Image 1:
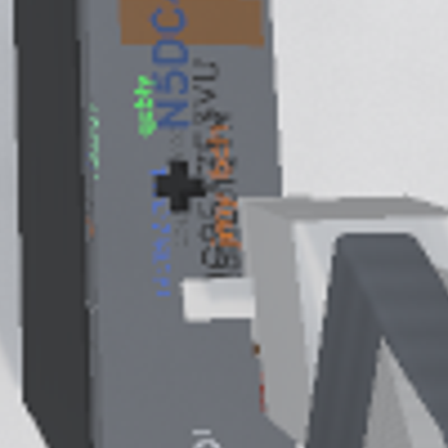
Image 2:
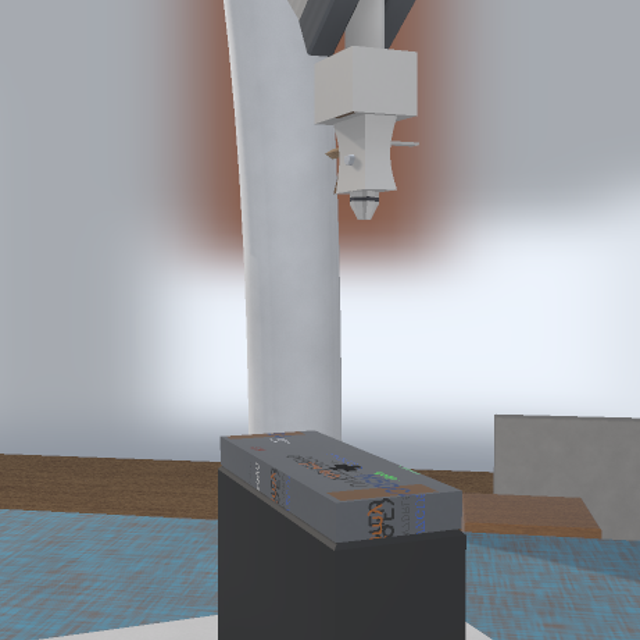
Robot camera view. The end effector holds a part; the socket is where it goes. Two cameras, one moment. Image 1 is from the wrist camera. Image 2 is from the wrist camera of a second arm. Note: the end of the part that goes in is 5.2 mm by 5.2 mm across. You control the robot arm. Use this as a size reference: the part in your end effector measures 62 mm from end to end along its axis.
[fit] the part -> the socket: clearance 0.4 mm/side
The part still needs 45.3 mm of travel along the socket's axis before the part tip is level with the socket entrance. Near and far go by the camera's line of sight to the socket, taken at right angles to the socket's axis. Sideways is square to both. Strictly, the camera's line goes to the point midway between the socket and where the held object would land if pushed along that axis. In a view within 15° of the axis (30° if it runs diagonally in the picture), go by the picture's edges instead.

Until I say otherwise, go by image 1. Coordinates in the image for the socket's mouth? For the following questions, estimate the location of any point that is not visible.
(179, 186)
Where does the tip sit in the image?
(263, 264)
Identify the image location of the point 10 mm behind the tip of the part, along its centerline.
(302, 285)
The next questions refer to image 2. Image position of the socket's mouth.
(345, 467)
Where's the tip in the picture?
(364, 219)
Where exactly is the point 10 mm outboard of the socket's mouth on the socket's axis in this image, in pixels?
(345, 413)
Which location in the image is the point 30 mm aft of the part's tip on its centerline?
(364, 53)
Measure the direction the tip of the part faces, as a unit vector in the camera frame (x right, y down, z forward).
[0.01, 1.00, 0.06]
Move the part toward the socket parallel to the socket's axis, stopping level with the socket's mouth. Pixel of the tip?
(363, 465)
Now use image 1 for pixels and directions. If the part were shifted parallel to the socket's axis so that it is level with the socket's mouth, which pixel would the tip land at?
(147, 190)
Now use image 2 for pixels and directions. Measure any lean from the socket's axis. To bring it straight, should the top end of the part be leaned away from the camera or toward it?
Lean it 2 degrees away from the camera.
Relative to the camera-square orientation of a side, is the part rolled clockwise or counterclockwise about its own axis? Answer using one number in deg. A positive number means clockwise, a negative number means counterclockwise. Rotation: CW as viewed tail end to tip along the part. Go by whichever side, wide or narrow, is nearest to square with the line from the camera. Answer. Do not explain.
-28
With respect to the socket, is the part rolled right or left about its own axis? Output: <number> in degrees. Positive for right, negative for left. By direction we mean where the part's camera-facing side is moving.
3
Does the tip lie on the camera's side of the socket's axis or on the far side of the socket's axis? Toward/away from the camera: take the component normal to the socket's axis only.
Far side
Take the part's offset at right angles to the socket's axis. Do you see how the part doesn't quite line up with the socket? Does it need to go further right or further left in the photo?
It needs to go further left.
